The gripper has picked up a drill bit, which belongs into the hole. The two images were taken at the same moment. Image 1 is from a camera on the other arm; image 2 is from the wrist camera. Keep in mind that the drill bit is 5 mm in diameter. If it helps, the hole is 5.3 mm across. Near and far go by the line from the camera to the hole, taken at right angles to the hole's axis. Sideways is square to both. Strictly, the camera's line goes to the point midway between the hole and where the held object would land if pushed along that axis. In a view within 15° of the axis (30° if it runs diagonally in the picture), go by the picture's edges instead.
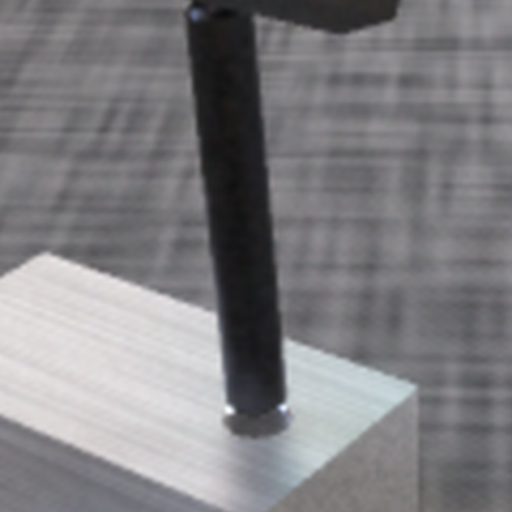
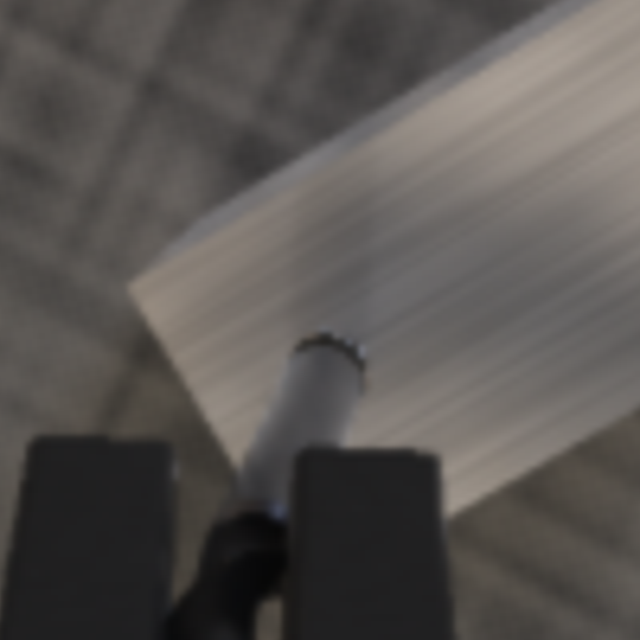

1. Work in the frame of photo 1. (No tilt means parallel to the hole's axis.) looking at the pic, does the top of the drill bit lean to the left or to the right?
left

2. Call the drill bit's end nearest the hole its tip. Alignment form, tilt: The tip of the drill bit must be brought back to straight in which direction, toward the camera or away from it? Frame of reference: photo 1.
The tip must be brought back 2.8° away from the camera.

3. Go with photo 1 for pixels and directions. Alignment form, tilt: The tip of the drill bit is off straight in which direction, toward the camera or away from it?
The tip is off straight by 2.8° toward the camera.

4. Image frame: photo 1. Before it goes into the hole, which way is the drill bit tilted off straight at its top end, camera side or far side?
Far side
